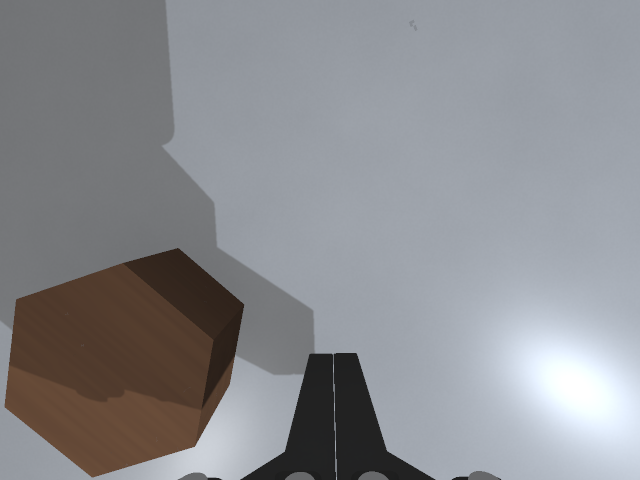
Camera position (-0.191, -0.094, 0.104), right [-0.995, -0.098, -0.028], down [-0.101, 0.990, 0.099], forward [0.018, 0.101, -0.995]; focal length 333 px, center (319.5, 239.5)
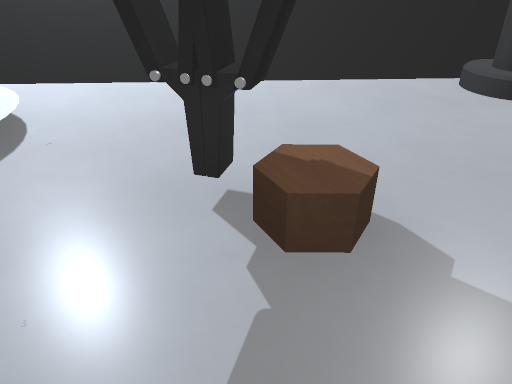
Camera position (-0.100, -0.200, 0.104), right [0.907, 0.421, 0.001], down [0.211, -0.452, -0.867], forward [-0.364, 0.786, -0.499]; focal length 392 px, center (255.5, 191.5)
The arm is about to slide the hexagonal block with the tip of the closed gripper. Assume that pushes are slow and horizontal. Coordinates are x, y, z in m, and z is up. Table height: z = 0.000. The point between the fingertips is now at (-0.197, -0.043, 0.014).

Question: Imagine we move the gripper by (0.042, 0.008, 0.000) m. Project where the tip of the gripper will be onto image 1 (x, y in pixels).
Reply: (187, 398)

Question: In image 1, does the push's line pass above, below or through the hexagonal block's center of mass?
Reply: Below it

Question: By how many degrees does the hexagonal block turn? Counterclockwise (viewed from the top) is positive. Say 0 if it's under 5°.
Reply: -11
